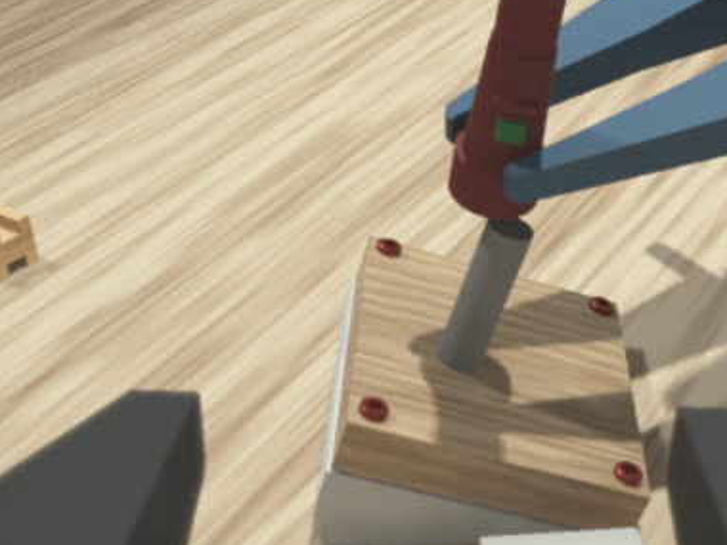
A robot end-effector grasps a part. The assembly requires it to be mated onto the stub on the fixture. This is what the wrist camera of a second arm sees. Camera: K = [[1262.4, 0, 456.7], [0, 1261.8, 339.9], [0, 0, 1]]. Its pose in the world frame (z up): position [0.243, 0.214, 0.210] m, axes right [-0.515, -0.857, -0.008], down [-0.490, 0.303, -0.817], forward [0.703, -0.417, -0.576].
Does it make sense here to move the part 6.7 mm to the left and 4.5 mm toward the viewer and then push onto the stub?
No. That move goes the wrong way. Swing the part's tail end 7.3 degrees to the right and 10.8 degrees away from the viewer, pivoting on its leading end. Shift the part 6.7 mm to the right and 4.5 mm toward the viewer. Then guide it straight on.
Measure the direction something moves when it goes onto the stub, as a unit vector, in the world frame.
[0.16, 0.27, -0.95]
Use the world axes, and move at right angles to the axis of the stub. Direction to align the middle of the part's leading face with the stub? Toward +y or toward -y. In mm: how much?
-y, 1.6 mm
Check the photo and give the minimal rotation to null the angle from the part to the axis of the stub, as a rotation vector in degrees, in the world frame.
[12, 3, 3]
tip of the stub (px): (510, 226)
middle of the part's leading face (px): (493, 191)
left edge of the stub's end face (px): (487, 217)
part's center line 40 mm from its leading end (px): (524, 38)
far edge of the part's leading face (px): (502, 165)
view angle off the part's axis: 53.1 degrees
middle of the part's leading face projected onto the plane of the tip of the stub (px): (486, 207)
